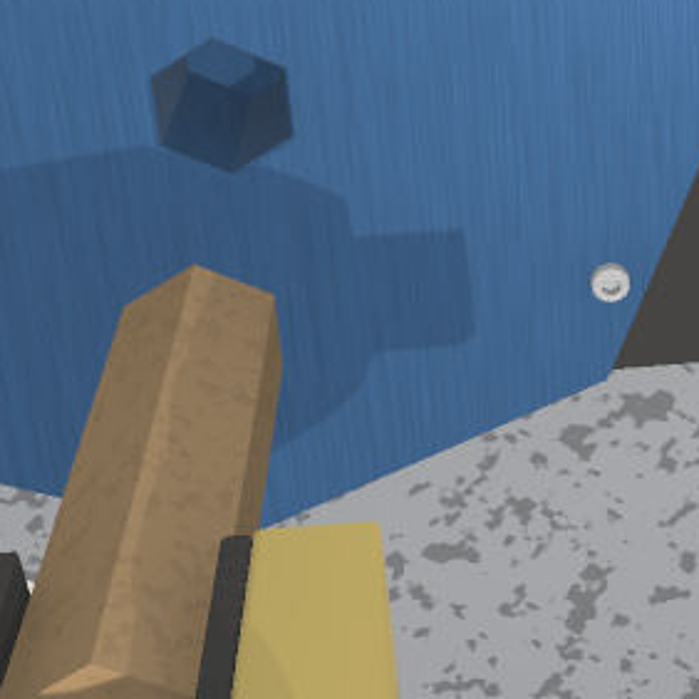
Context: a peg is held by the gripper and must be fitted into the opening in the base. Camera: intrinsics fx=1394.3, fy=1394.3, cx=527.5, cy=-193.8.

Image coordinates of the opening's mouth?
(221, 109)
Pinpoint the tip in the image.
(204, 336)
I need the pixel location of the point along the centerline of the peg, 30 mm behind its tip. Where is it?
(136, 630)
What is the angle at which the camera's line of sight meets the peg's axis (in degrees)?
39°
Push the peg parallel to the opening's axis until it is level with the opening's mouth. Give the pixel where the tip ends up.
(240, 195)
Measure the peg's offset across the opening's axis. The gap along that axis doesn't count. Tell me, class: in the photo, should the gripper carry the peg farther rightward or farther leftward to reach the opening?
It should carry it farther leftward.
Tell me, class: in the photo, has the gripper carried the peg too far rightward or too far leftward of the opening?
It has carried it too far rightward.
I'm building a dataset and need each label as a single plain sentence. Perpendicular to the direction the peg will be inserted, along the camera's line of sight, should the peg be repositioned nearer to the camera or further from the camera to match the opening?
It should be repositioned nearer to the camera.
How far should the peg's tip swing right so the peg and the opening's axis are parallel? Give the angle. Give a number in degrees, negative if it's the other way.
+1
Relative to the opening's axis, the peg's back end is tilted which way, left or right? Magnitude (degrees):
Right, 1°
